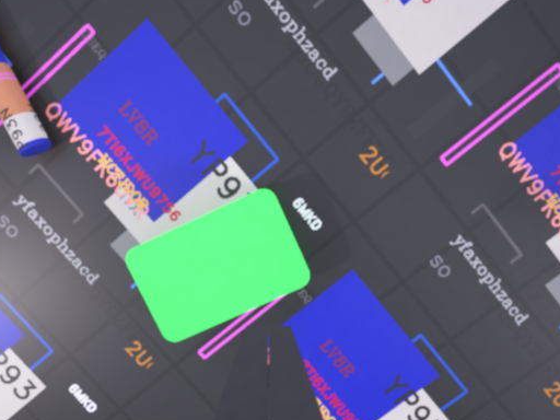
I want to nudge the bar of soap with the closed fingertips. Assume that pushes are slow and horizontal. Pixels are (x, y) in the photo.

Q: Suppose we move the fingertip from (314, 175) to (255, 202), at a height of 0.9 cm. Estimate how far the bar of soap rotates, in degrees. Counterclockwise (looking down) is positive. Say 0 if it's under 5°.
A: 9
